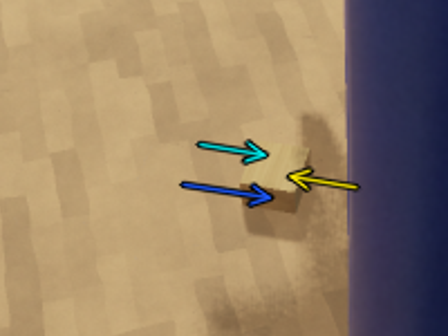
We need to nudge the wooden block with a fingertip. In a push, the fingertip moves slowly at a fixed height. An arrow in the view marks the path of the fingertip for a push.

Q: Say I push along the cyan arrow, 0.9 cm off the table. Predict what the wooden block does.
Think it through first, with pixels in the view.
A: The push goes from (199, 144) to (264, 155).
In the view, it goes mostly right.
The center of mass is at (275, 176).
The push's line passes above the center of mass.
Pushing right, above the center of mass, turns it clockwise.
Answer: It slides, and turns clockwise by about 25° (seen from above).
